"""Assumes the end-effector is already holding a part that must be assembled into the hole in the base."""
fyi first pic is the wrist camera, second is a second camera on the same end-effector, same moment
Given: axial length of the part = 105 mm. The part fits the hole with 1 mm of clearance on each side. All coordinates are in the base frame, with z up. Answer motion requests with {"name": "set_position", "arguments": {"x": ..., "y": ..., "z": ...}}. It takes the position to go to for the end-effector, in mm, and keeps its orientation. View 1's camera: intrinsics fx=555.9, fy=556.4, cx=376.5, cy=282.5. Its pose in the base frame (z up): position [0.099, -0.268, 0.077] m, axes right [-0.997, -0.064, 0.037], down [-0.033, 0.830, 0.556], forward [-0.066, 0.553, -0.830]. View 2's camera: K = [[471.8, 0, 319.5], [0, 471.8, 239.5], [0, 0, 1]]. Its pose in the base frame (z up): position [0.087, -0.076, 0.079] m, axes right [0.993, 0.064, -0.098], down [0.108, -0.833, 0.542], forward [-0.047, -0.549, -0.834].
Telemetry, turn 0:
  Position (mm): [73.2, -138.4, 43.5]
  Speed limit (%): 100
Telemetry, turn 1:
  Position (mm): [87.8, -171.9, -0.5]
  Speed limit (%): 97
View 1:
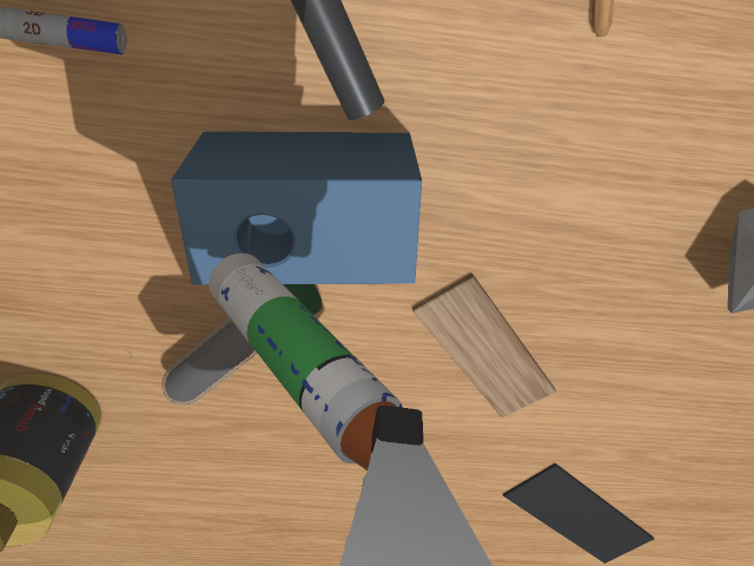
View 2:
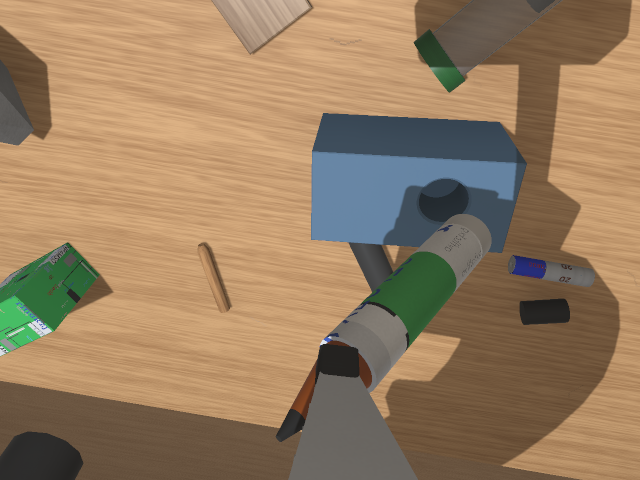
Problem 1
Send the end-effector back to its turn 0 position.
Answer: {"name": "set_position", "arguments": {"x": 73.2, "y": -138.4, "z": 43.5}}
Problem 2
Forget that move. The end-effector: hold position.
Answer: {"name": "set_position", "arguments": {"x": 87.8, "y": -171.9, "z": -0.5}}
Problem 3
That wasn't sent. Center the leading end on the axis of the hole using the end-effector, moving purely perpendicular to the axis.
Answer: {"name": "set_position", "arguments": {"x": 81.8, "y": -171.8, "z": -0.5}}
